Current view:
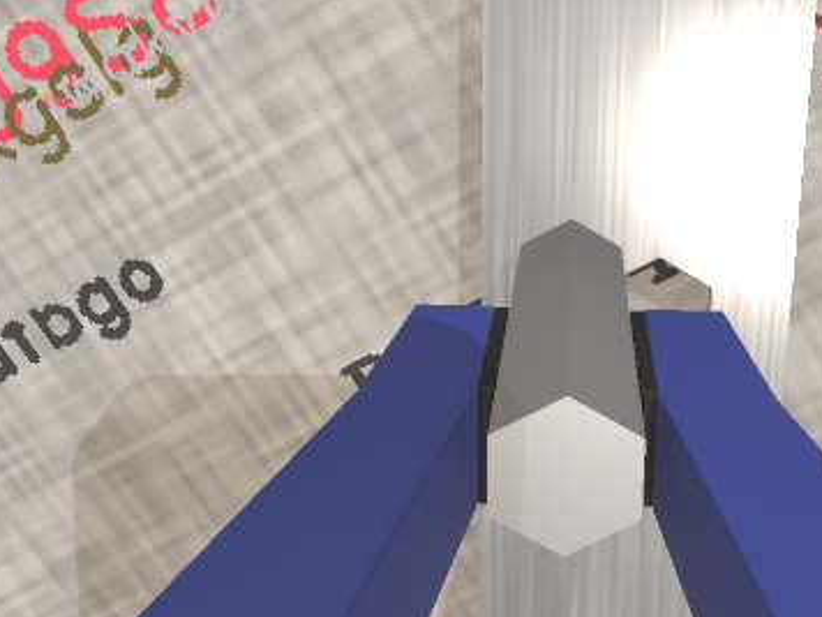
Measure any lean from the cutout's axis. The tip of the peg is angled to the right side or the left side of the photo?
It is angled to the left side.

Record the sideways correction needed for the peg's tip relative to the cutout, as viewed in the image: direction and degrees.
Right, 3°

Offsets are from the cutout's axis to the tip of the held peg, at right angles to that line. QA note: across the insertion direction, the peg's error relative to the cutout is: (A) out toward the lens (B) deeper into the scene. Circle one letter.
A

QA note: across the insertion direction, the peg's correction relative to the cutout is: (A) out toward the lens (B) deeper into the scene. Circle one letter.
B

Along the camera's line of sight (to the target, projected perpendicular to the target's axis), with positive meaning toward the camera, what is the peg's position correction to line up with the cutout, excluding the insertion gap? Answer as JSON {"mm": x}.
{"mm": -8}

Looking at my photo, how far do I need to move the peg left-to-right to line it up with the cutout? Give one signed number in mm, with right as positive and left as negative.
+12 mm

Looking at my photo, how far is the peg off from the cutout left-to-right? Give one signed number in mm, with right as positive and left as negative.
-12 mm
